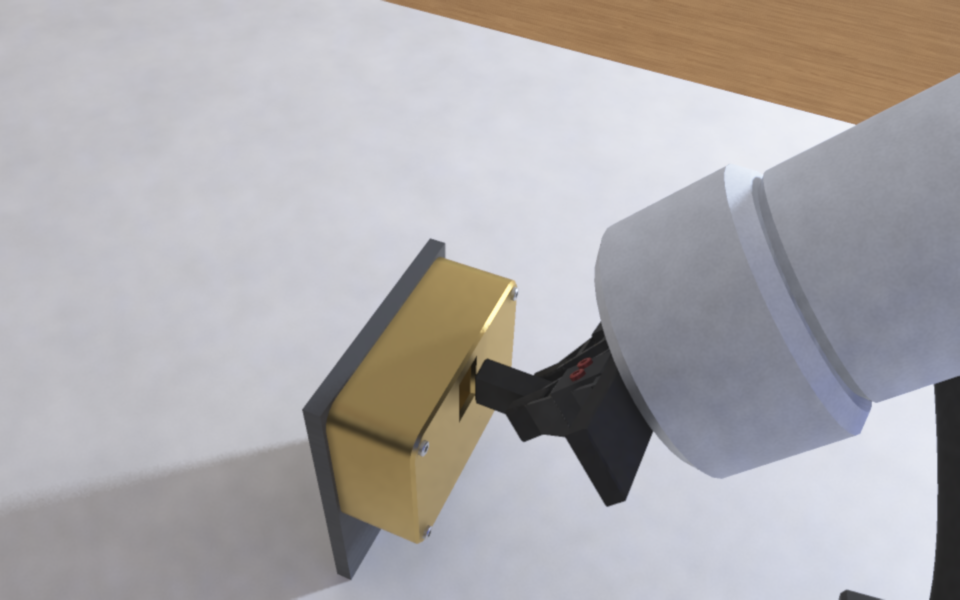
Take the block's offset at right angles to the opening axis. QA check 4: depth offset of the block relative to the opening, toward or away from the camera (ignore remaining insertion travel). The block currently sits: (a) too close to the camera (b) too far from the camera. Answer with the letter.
b
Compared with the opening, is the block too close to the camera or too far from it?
Too far
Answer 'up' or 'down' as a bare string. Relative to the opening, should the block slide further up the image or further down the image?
down
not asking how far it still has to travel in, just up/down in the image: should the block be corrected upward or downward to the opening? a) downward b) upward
a
